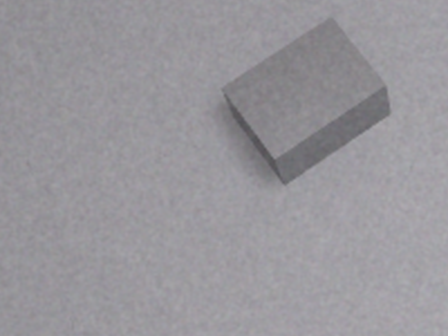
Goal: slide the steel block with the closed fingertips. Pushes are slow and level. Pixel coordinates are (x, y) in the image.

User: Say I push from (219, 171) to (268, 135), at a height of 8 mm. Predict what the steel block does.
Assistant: It slides along with almost no turn.

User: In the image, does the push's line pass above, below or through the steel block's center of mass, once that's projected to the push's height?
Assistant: Through it
